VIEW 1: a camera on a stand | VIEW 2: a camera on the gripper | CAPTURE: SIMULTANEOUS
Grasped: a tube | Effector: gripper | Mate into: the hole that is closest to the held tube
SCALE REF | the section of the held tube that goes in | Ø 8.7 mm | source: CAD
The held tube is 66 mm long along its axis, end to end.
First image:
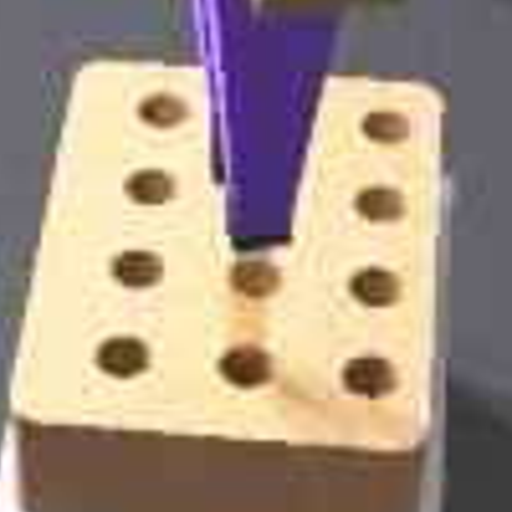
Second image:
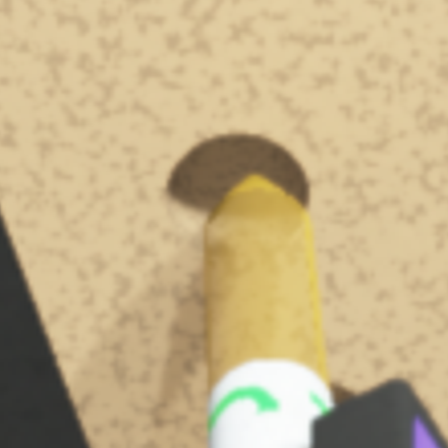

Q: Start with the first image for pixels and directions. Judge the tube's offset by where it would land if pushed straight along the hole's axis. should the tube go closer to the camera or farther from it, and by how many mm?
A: closer to the camera, 2 mm
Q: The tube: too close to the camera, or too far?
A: Too far
